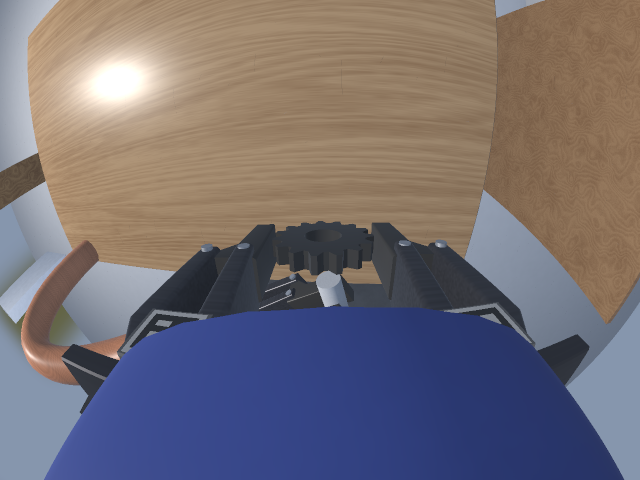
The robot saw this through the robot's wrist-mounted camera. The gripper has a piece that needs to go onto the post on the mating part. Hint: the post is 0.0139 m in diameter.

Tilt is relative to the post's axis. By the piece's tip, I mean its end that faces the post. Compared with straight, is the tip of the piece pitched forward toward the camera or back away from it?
The tip is pitched forward toward the camera.

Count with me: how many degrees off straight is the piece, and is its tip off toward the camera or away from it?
12 degrees, toward the camera.

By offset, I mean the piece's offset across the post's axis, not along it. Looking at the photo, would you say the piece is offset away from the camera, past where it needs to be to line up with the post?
No

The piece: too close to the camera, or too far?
Too close

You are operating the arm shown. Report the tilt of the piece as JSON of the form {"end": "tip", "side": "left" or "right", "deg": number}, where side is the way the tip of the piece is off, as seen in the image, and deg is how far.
{"end": "tip", "side": "left", "deg": 15}

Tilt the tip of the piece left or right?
Right

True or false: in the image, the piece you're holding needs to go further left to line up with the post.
True

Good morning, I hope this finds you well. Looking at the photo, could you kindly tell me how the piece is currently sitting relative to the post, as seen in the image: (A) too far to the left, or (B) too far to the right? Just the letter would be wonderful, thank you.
B
